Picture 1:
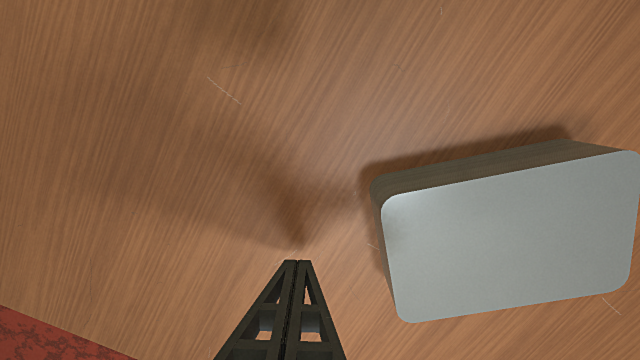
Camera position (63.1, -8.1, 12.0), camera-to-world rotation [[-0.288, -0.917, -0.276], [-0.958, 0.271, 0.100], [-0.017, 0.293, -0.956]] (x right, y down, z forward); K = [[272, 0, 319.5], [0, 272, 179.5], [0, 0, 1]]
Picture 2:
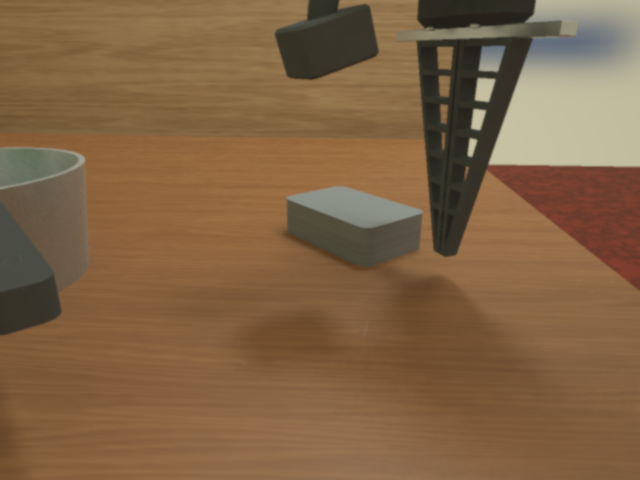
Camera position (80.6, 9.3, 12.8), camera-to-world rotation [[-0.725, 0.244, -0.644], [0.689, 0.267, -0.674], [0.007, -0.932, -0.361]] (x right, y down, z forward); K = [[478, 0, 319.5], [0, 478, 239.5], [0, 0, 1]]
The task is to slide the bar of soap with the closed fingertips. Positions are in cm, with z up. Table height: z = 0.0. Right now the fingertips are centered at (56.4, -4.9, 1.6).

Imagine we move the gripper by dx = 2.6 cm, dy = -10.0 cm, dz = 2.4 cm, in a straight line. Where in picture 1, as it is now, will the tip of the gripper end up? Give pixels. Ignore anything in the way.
(585, 163)

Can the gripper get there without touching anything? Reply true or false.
false
